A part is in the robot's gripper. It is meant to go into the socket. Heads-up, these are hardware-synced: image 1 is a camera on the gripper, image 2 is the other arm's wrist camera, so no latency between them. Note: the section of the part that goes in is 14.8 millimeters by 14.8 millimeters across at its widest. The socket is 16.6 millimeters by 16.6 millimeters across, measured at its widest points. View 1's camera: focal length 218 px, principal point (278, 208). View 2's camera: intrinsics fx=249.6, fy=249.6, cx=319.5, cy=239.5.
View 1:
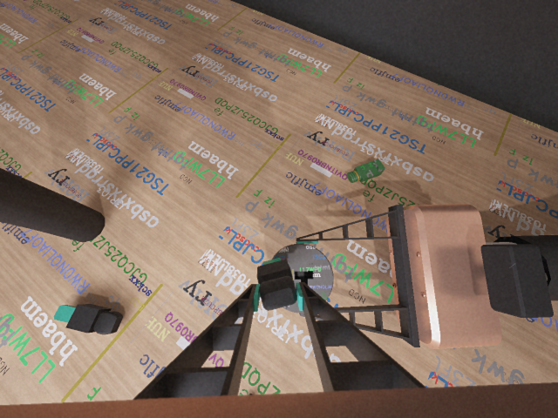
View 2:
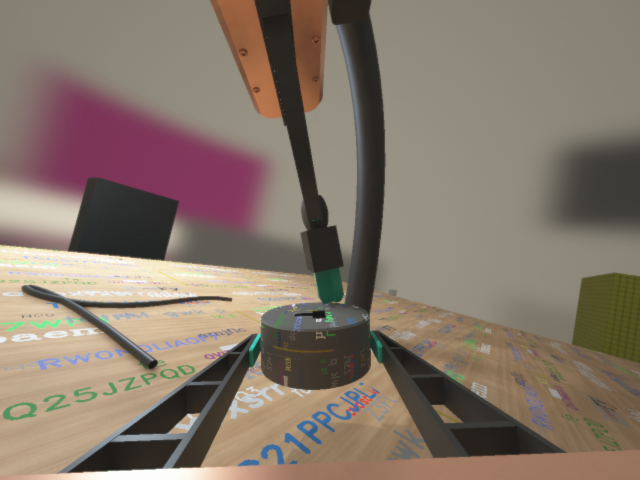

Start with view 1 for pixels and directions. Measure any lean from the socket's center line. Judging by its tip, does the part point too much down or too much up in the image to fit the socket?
up
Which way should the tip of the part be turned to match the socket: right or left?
Right
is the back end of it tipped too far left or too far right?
right
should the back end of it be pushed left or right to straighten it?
left
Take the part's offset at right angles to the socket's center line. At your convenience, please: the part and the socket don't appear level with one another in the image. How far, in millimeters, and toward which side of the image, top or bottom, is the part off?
Toward the top, 12.3 mm
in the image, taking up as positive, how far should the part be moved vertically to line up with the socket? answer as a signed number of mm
-12.3 mm
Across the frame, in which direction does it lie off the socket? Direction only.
left
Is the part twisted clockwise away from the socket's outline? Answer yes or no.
No
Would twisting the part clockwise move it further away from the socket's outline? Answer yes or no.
No
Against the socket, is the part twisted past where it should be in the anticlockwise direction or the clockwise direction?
anticlockwise
